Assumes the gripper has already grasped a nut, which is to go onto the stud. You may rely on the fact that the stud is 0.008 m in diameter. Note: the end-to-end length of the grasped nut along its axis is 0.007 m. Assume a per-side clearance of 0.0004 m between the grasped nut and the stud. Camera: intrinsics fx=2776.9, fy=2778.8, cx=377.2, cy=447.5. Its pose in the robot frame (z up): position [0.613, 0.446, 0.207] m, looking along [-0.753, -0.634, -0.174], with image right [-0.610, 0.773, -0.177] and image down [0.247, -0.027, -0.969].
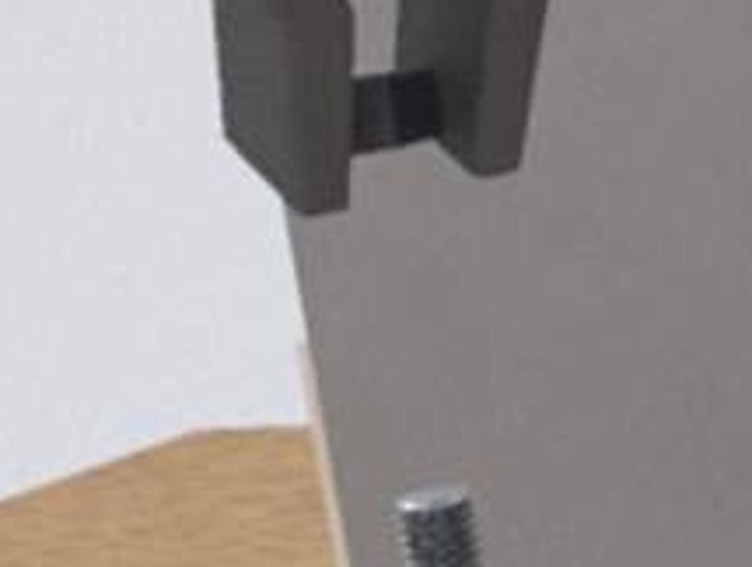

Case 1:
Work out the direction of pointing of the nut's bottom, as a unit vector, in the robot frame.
[0.00, 0.00, -1.00]
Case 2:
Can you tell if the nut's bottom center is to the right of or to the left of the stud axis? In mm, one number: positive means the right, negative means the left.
0.0
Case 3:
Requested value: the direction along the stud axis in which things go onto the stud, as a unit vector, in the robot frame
[0.00, 0.00, -1.00]
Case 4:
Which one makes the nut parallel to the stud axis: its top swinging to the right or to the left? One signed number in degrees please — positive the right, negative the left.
0
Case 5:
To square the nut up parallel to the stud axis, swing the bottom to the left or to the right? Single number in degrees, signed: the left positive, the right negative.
0
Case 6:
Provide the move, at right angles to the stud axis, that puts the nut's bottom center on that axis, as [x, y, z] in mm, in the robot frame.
[0.0, 0.0, 0.0]
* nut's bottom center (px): [370, 149]
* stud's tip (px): [432, 495]
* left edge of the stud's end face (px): [394, 502]
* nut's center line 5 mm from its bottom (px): [361, 97]
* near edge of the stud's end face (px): [433, 503]
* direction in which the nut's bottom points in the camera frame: [0.17, 0.97, 0.18]
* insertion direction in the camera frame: [0.18, 0.97, 0.17]
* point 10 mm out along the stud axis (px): [414, 396]
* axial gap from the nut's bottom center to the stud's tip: 34.5 mm
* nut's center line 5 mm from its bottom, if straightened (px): [360, 97]
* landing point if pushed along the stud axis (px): [432, 495]
